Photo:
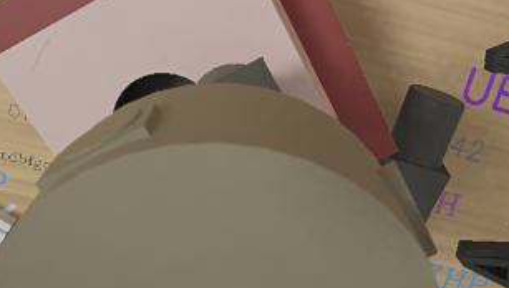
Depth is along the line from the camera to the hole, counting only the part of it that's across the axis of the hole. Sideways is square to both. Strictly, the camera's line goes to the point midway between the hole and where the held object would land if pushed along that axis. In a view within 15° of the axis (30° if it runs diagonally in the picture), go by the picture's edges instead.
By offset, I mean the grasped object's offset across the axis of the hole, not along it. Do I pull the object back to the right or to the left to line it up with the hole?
left
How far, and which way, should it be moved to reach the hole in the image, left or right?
12.7 mm left
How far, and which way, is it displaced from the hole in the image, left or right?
12.7 mm right
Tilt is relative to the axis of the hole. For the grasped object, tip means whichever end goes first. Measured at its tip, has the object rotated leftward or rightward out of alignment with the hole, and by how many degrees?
Leftward, 2°
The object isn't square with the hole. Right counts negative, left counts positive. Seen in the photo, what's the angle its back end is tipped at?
-2°
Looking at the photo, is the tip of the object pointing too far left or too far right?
It's pointing too far left.
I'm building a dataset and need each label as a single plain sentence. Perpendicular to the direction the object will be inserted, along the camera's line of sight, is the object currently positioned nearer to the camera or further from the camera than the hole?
It is positioned nearer to the camera.
